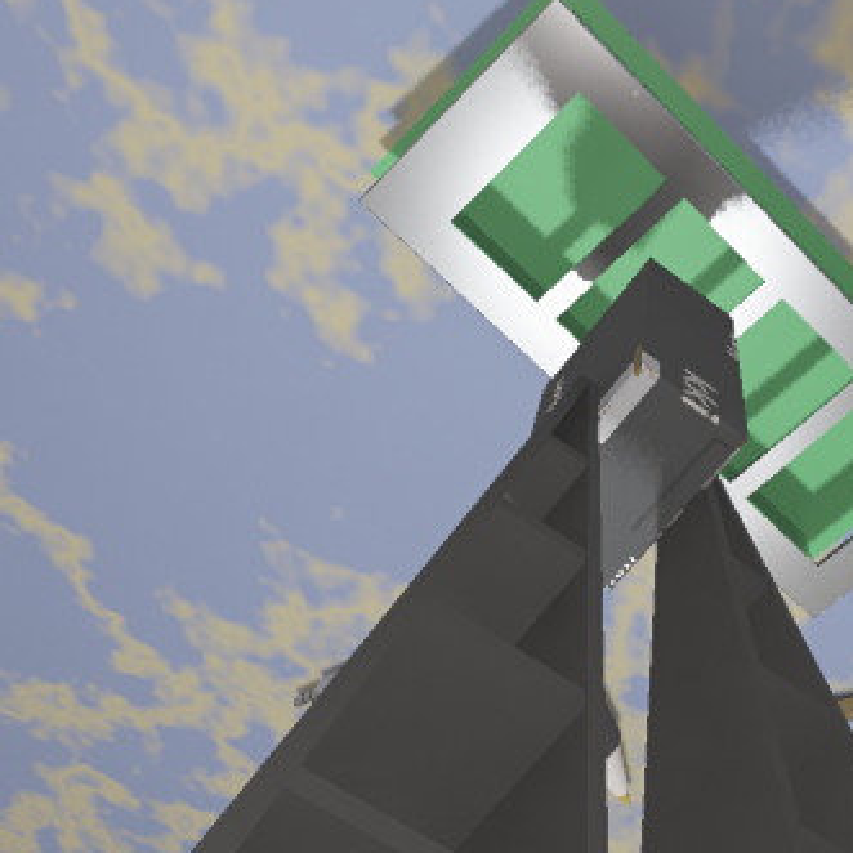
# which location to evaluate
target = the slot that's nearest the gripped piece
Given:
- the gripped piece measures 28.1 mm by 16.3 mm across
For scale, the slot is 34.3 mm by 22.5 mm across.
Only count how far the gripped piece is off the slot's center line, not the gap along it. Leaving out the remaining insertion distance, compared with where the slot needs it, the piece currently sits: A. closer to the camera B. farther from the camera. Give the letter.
A

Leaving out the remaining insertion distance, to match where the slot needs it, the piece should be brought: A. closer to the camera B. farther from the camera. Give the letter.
B

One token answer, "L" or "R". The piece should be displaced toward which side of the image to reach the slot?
R

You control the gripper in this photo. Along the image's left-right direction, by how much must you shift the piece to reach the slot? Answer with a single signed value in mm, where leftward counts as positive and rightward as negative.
-3.7 mm

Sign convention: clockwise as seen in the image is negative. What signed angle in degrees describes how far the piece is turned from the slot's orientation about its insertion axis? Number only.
9

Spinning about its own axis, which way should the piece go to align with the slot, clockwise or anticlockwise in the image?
It should go clockwise.
